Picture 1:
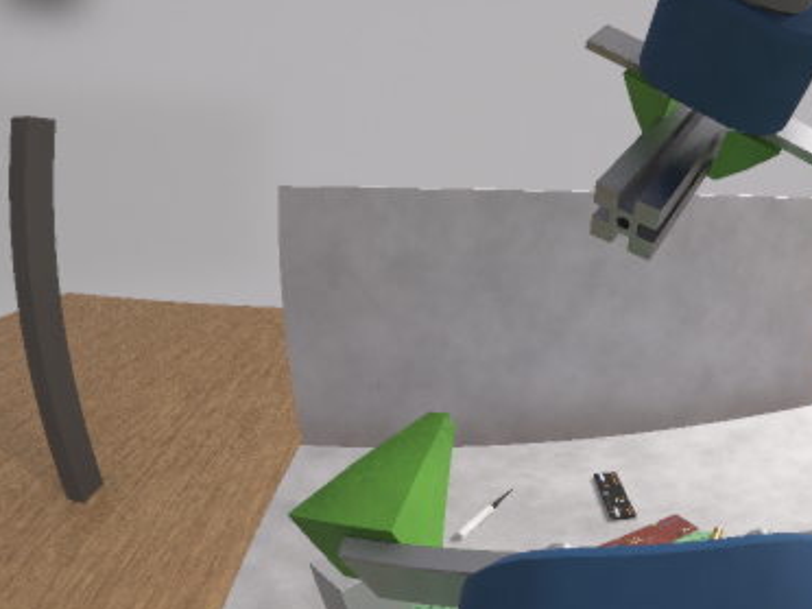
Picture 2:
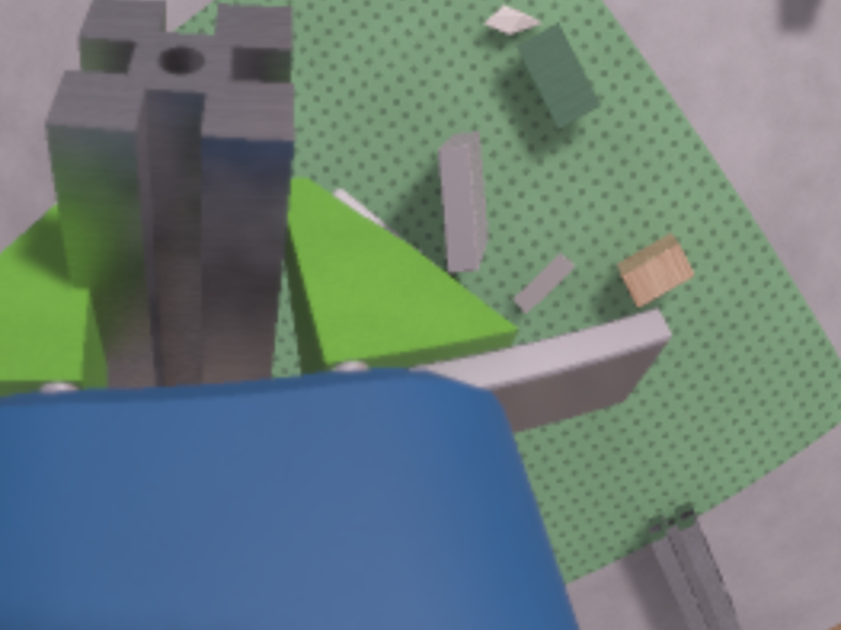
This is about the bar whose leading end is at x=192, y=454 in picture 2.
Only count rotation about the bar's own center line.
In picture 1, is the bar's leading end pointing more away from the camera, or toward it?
Toward

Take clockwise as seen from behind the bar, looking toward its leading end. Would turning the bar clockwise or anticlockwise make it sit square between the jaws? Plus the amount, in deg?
8° anticlockwise

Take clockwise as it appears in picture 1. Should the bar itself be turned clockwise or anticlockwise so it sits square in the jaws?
Clockwise
